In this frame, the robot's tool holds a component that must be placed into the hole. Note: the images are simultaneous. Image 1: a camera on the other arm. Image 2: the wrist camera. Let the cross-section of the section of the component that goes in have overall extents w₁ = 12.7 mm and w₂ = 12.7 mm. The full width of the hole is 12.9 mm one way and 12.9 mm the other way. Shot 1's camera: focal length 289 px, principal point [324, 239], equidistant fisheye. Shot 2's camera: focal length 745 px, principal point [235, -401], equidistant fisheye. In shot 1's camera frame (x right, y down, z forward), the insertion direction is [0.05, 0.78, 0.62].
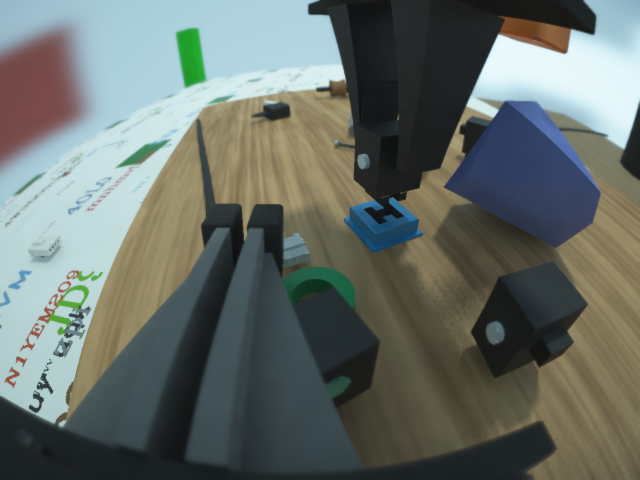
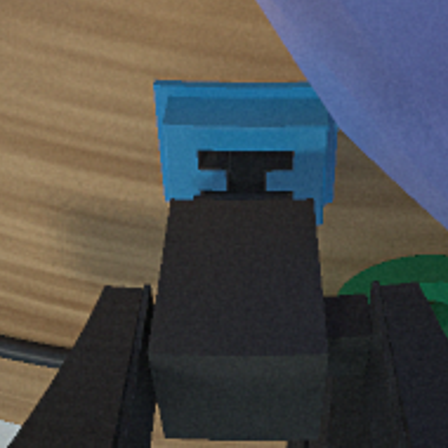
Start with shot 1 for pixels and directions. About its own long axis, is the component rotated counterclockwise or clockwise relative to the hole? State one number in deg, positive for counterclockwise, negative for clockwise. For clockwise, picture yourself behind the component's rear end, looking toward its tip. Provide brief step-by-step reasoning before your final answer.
Across its tip, its midline runs from [373, 198] to [396, 193]
Matched to the hole, that would run from [373, 198] to [396, 193]
So it's rolled about 0°
So: 0
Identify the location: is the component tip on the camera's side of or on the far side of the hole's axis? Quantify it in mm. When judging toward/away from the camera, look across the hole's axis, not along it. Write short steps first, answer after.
Shot 1: tip at [385, 195], hole at [383, 212]
Shot 2: tip at [244, 223], hole at [246, 181]
Let g be the gap along the axis, d the offset away from shot 1's camera, and s the offset to the right in shot 1
s ≈ 0.0 mm
In shot 1 it looks 7.1 mm out along the axis: 0.84 g + 0.55 d = 7.1
In shot 2 it looks 6.2 mm out along the axis: 0.73 g - 0.38 d - 0.57 s = 6.2
Solving: g = 8.5 mm, d = 0.0 mm
So: 0.0 mm
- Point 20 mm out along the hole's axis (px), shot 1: [386, 171]
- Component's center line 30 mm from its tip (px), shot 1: [392, 127]
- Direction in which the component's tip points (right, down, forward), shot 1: [0.01, 0.78, 0.63]
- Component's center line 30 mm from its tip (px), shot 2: [239, 401]
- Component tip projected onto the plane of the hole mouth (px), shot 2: [246, 181]
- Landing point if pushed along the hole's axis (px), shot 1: [383, 212]
